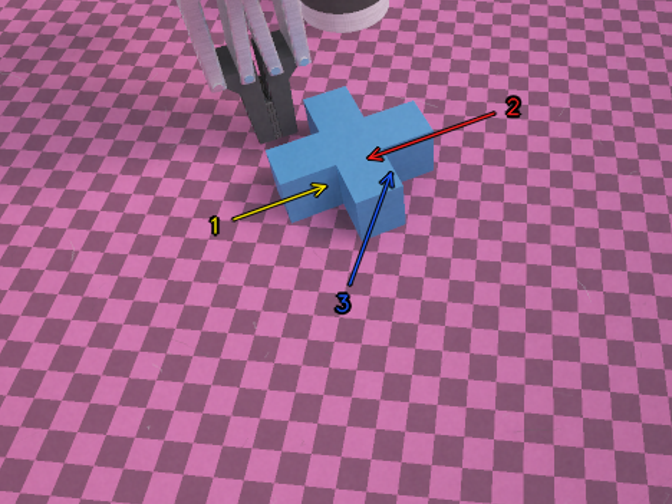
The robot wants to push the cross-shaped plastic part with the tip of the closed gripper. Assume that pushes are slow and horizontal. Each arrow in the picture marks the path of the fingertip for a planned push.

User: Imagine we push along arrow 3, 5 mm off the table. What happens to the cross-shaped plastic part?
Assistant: It slides, and turns counterclockwise by about 40° (seen from above).
